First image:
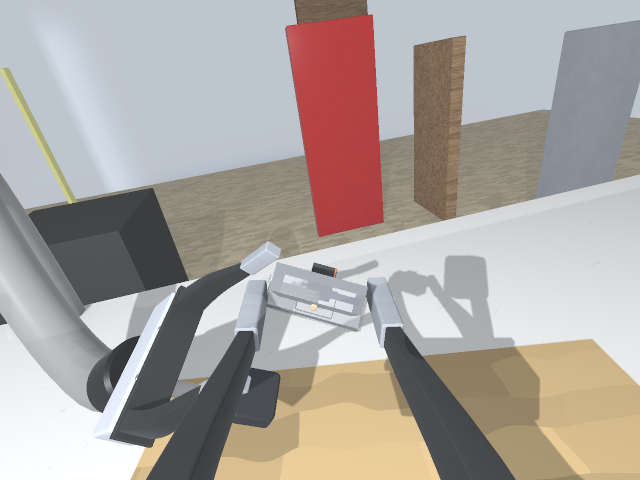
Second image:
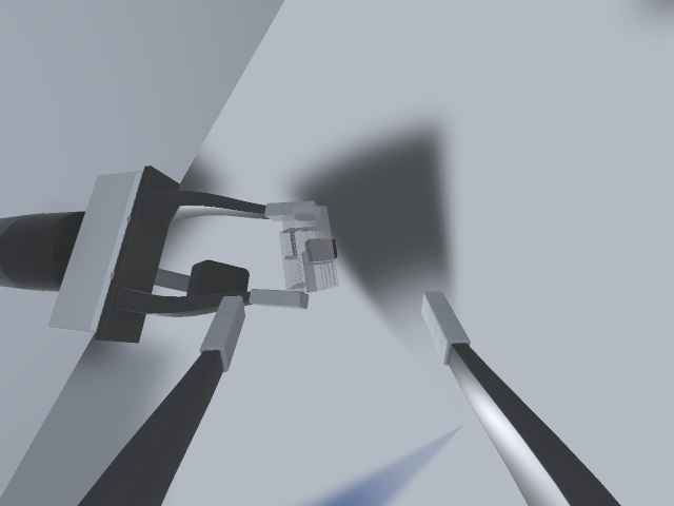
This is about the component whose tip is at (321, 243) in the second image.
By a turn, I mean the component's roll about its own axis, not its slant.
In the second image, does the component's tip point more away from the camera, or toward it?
Toward

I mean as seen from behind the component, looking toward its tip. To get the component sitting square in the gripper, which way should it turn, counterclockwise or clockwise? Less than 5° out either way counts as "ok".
Counterclockwise

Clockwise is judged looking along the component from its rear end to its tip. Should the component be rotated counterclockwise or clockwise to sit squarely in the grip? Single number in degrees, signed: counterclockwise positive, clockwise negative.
17

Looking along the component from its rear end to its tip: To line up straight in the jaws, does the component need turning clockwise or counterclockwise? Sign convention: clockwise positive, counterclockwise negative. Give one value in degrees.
-17

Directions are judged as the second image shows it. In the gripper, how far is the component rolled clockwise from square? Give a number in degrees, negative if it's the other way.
-17
